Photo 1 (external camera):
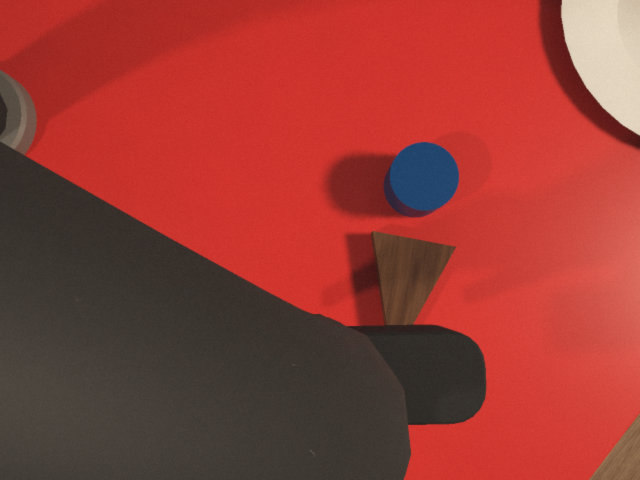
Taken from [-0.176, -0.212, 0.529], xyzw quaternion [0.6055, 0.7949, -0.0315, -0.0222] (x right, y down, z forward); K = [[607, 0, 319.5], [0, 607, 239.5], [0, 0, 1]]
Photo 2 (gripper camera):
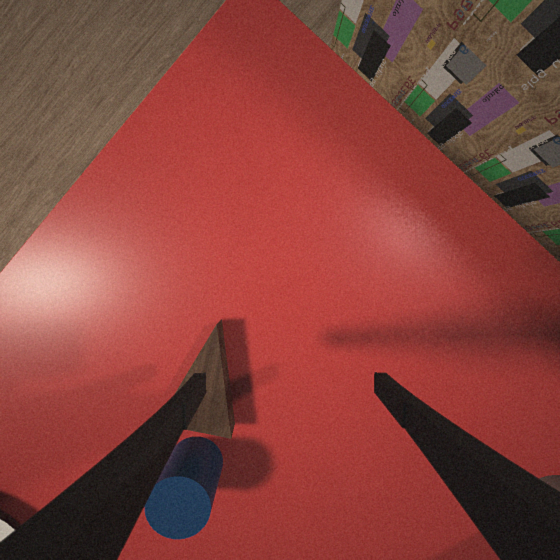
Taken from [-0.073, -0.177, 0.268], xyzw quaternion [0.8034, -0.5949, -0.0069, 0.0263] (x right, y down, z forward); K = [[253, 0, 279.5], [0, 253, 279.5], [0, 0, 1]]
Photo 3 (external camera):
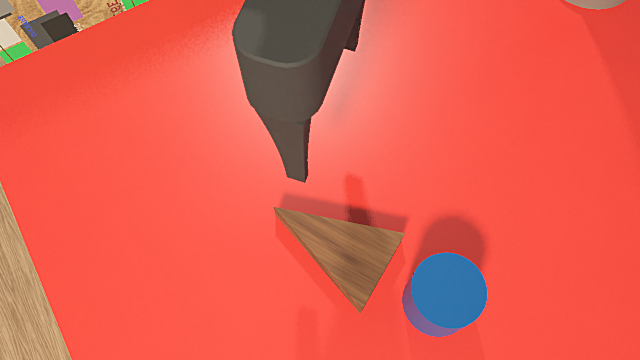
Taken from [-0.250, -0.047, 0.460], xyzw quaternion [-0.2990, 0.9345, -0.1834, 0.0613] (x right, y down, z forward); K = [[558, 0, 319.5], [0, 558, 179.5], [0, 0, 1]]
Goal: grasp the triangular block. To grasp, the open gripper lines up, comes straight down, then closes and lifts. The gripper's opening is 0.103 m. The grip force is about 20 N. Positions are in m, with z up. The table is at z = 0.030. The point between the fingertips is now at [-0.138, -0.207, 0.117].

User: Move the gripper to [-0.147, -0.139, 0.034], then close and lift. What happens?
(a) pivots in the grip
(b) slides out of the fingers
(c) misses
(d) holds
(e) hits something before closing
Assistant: d

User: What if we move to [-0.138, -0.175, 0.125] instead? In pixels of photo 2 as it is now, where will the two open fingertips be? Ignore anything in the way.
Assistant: [148, 373] and [326, 372]

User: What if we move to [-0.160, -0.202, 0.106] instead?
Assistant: [193, 405] and [350, 404]

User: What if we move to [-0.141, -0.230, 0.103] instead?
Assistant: [243, 387] and [396, 386]

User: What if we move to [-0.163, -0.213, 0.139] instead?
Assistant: [192, 450] and [386, 449]
